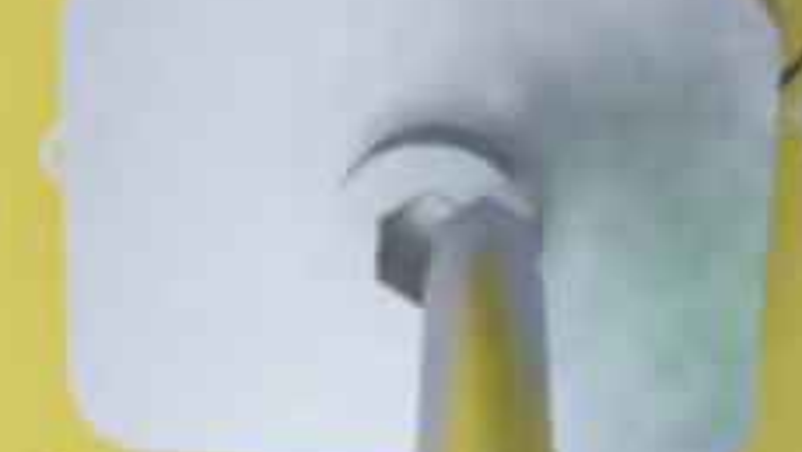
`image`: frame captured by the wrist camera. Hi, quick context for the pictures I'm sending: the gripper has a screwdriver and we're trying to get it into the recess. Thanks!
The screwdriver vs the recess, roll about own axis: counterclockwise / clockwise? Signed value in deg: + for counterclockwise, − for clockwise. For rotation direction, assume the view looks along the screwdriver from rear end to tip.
+2.0
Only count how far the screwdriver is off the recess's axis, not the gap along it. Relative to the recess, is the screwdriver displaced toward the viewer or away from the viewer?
Toward the viewer
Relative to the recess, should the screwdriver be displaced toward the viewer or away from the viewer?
Away from the viewer
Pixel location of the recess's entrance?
(430, 252)
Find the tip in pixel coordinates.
(484, 249)
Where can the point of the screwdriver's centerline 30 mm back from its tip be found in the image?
(484, 393)
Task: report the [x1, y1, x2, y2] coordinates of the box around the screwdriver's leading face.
[441, 202, 528, 295]
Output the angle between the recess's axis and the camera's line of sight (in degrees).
16.0°
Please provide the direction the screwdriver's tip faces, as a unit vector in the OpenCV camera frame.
[0.00, -0.48, 0.87]
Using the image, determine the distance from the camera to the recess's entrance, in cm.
23.3 cm
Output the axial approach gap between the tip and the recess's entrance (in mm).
15.9 mm
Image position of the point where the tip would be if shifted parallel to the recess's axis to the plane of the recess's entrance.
(502, 193)
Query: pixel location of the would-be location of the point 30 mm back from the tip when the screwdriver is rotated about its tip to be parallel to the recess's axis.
(443, 378)
